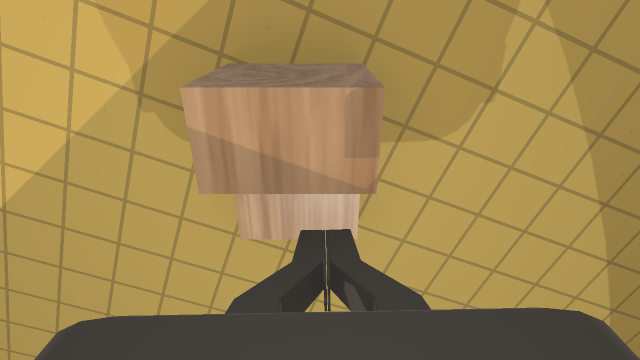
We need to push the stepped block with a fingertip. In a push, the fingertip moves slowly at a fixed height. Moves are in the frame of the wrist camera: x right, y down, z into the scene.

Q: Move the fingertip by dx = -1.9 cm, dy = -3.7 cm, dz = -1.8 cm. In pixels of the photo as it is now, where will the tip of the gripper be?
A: (270, 141)

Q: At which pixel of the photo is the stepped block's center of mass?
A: (294, 142)

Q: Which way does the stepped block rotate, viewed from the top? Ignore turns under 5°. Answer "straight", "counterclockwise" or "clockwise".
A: straight

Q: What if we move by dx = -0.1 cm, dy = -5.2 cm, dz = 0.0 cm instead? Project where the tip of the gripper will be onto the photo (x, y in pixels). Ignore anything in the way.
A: (323, 106)

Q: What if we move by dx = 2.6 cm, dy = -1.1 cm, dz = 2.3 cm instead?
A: (382, 209)

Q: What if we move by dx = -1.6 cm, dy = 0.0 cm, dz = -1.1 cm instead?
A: (280, 249)

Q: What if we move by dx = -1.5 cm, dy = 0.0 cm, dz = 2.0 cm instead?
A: (290, 235)

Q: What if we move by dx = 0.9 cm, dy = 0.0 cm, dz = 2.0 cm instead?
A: (346, 235)

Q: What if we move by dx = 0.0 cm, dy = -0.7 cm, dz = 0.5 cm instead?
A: (325, 224)

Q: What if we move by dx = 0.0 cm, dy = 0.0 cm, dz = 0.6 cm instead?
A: (324, 241)
